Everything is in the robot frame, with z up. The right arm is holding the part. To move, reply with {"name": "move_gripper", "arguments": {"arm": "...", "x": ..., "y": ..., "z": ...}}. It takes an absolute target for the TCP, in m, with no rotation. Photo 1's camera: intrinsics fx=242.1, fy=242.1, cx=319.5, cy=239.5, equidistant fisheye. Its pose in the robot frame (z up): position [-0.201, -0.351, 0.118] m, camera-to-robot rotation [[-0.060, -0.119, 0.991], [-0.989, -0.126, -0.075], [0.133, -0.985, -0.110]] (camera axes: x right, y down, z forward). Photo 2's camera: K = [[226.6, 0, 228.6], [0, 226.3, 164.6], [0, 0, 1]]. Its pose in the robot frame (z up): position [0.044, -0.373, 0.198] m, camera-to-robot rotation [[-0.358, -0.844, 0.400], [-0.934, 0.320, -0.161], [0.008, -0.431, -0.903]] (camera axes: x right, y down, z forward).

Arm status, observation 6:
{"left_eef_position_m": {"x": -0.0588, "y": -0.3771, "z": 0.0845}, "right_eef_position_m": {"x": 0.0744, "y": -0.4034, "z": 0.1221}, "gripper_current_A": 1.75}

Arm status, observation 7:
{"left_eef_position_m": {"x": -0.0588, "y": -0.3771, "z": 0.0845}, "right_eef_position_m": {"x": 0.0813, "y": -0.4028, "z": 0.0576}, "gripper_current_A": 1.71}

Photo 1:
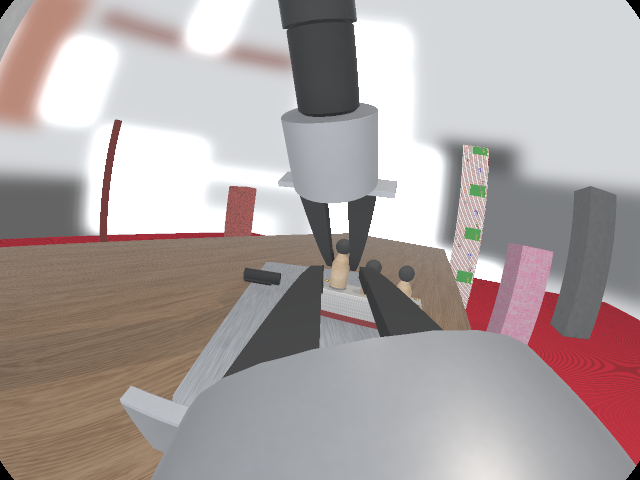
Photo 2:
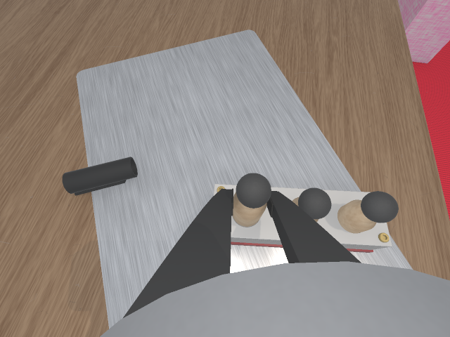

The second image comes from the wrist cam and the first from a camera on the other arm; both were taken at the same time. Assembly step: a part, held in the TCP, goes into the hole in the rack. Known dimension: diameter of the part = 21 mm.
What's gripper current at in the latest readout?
1.71 A
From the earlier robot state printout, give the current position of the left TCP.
{"x": -0.0588, "y": -0.3771, "z": 0.0845}
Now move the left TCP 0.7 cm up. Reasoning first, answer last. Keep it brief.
Now at {"x": -0.0588, "y": -0.3771, "z": 0.0845}
Move by {"x": 0.0000, "y": 0.0000, "z": 0.0070}
x: -0.0588 + 0.0000 = -0.0588
y: -0.3771 + 0.0000 = -0.3771
z: 0.0845 + 0.0070 = 0.0915
Answer: {"name": "move_gripper", "arguments": {"arm": "left", "x": -0.0588, "y": -0.3771, "z": 0.0915}}
